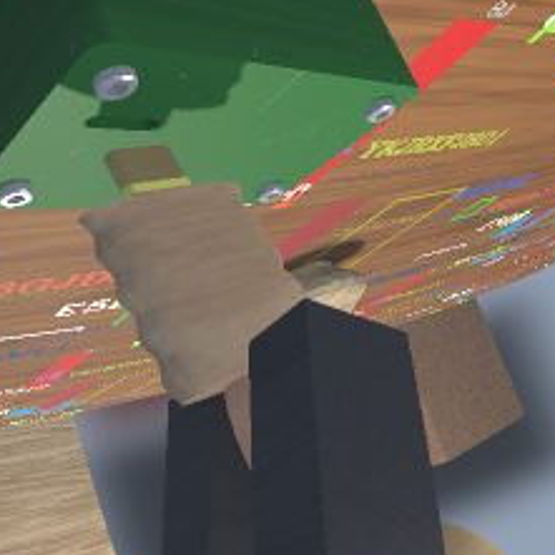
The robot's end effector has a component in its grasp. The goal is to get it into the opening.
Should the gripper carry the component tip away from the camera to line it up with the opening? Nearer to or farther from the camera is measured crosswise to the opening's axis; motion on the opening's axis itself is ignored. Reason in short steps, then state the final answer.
Tip at (136,152), opening at (122,123)
Gap along the axis ≈ 2.5 mm
Pushed straight in, it lands at (130,133)
Its miss has a component of 11.2 px away from the camera
Scale that way ≈ 3.93 px/mm
Offset = 11.2 / 3.93 = 2.8 mm
Answer: No

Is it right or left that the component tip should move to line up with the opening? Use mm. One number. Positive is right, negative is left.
-0.6

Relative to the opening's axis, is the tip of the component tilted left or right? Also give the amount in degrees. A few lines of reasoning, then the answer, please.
Tip at (136,152)
20 mm back along its center line: (222,303)
If it were straight, that would be at (189,318)
The difference has a component of 36.1 px right
At about 9.69 px/mm, that's 36.1 / 9.69 = 3.7 mm
Its back end leans asin(3.7 / 20) = 11° that way, so its tip points left
Answer: 11° left
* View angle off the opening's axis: 63°
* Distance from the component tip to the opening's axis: 2.9 mm
